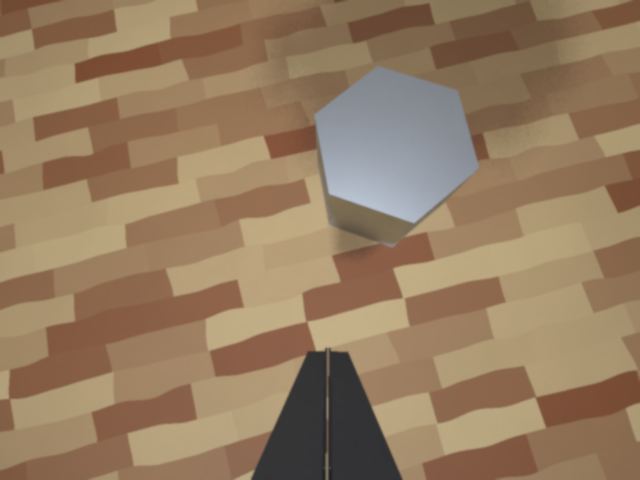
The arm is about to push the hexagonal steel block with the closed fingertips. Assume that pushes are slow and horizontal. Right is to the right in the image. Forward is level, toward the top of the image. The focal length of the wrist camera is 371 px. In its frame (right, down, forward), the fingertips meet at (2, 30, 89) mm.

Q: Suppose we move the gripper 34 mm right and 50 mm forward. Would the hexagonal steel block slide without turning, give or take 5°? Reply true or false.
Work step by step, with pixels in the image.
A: The push goes from (327, 366) to (455, 168).
In the image, it goes mostly up.
The center of mass is at (385, 165). Projected to the push's height, it's at (392, 148).
The push's line passes right of the center of mass.
Pushing up, right of the center of mass, turns it counterclockwise.
Answer: false

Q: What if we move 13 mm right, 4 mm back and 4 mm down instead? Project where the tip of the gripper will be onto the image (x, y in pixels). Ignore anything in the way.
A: (378, 380)

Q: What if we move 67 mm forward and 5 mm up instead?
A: (326, 101)

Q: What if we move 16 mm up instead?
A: (327, 377)

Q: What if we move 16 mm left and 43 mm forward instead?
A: (266, 197)
